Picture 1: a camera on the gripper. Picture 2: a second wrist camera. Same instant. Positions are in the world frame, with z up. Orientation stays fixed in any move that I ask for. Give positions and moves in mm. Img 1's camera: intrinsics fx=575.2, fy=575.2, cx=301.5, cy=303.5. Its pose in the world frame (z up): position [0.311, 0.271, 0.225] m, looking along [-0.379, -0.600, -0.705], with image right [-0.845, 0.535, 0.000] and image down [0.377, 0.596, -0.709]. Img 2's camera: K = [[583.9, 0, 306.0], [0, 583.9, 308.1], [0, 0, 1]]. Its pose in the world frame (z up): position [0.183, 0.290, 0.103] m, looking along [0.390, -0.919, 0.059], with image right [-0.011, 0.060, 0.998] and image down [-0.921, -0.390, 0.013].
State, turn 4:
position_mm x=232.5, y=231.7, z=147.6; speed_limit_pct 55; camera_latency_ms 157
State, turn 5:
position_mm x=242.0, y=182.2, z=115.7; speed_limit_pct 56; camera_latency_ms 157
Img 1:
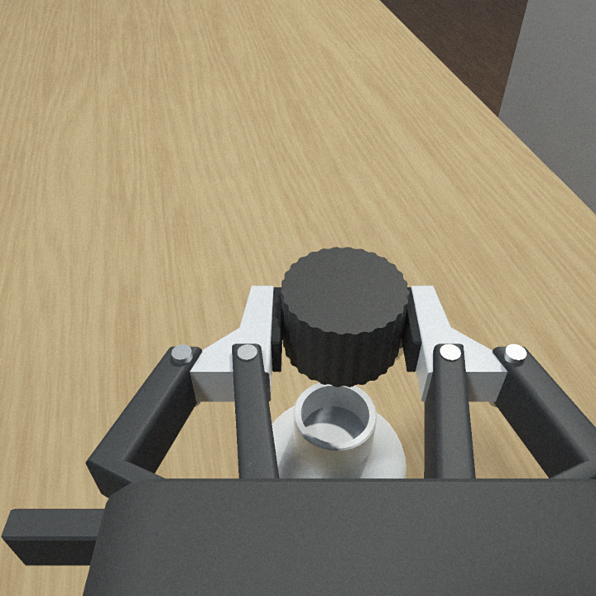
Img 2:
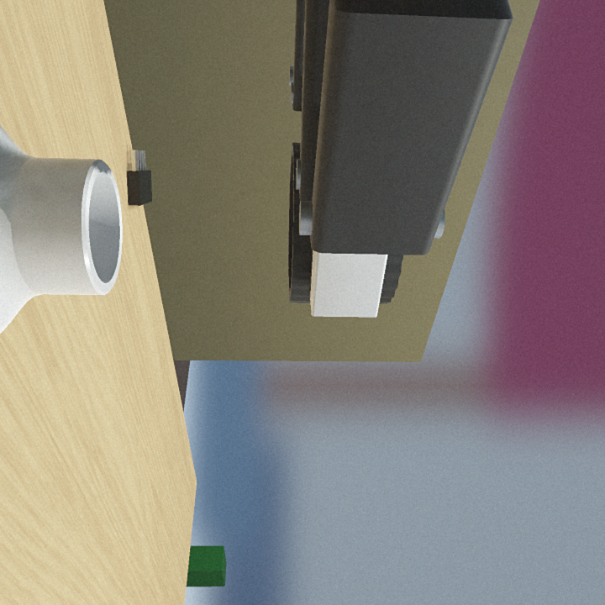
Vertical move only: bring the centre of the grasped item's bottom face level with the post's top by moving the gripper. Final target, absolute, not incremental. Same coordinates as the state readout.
x=242.0, y=182.2, z=78.3

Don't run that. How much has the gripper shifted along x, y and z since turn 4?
x=9.5, y=-49.5, z=-31.9
